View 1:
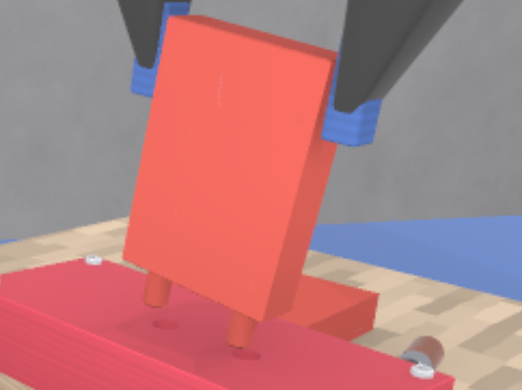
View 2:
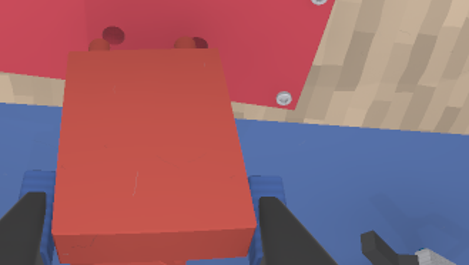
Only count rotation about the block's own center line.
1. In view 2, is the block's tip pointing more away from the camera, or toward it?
away
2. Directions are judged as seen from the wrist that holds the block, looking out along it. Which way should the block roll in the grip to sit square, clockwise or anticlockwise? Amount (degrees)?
0°
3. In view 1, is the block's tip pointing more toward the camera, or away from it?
away
